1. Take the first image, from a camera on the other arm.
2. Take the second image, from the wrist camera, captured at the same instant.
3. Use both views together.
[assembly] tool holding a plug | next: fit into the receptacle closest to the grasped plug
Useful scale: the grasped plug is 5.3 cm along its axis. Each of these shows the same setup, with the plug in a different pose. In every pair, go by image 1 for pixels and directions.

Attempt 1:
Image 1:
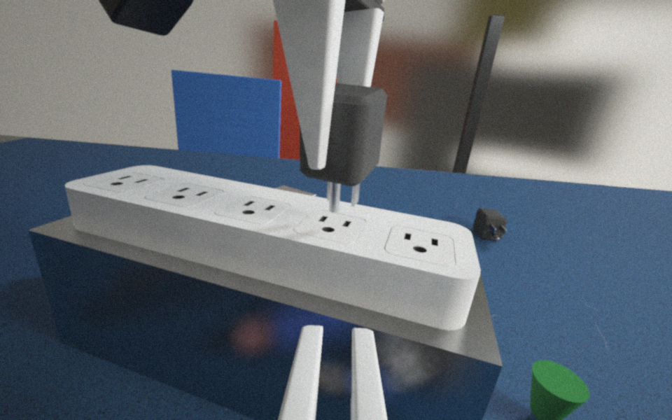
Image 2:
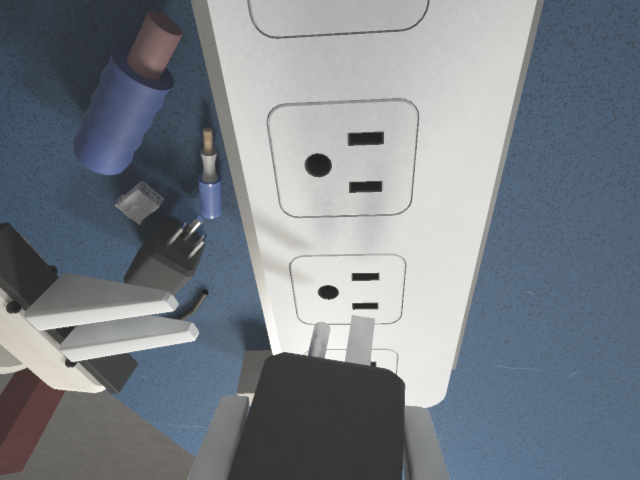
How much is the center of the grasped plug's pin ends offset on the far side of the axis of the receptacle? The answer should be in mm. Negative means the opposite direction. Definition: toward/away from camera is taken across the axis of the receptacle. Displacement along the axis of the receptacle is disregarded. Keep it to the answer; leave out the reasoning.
-2.1
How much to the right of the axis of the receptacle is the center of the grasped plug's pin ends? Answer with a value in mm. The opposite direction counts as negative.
2.3
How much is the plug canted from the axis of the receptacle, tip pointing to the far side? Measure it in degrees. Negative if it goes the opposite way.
7
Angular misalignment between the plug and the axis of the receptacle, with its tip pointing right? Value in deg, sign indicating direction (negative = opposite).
2
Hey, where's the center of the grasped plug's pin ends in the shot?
(338, 205)

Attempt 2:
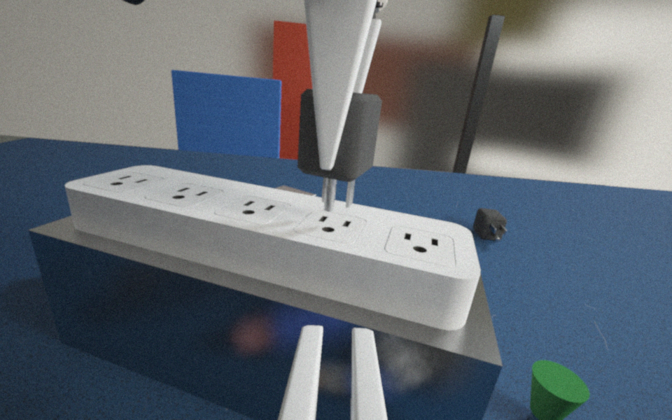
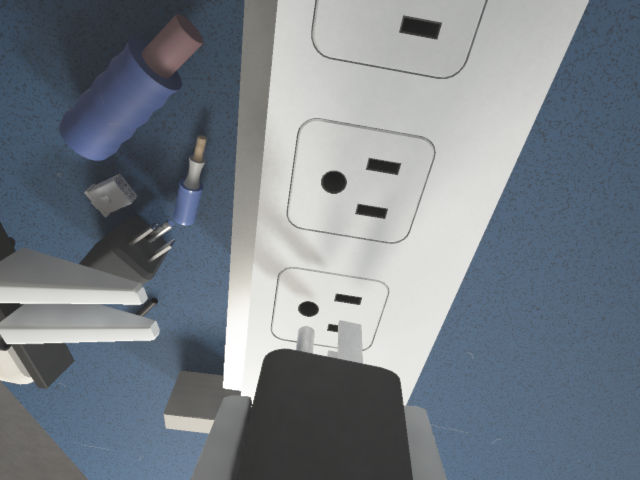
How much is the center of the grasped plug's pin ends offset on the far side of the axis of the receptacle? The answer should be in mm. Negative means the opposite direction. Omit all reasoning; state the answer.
0.1
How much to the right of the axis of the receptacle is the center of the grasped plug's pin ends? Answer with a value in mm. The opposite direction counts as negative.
-0.3
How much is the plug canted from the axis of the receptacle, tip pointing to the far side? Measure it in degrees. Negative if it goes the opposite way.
0
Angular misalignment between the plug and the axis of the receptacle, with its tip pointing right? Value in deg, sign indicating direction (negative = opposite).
0
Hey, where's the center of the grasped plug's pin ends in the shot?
(333, 206)

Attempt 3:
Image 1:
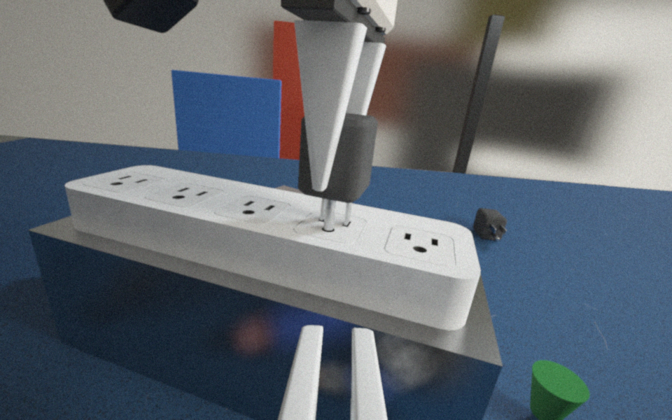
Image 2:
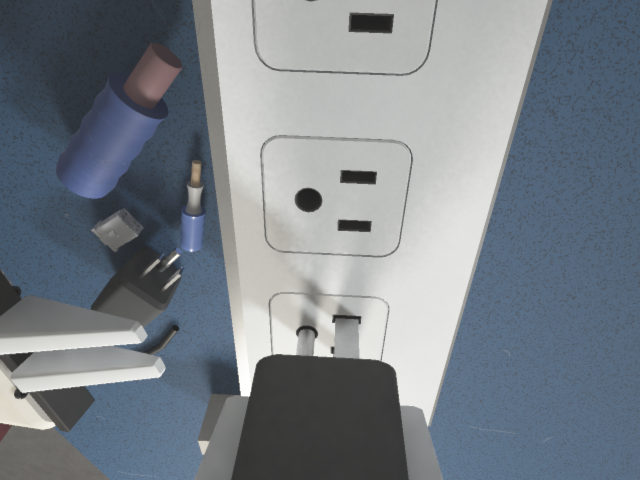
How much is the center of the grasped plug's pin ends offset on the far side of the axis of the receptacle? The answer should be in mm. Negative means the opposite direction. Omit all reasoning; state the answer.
0.0
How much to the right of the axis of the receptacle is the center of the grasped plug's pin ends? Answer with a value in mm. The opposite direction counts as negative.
0.0
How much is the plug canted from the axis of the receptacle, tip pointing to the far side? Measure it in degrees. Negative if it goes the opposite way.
0
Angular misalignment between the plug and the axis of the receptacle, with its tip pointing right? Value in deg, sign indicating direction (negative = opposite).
0
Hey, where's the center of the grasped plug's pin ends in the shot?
(331, 224)

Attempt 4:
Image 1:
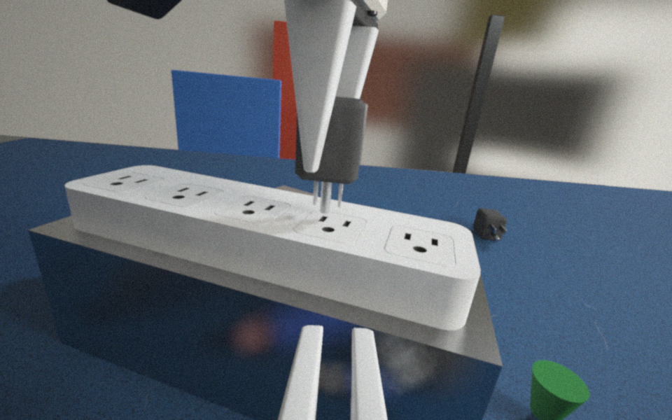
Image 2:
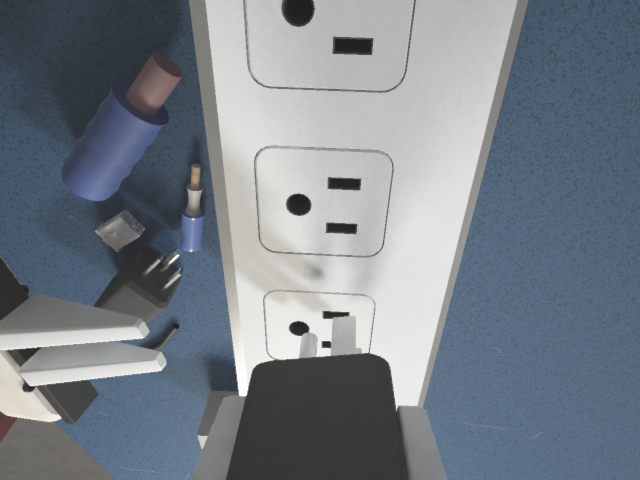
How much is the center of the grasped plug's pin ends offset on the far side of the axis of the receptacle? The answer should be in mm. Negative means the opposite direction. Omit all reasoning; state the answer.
4.8
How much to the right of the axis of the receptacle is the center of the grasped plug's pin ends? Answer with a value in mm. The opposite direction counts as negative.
-3.7
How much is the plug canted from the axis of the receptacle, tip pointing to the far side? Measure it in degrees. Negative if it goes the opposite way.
1
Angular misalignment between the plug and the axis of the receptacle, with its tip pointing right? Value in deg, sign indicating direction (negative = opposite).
1
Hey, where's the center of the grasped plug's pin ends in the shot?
(326, 208)
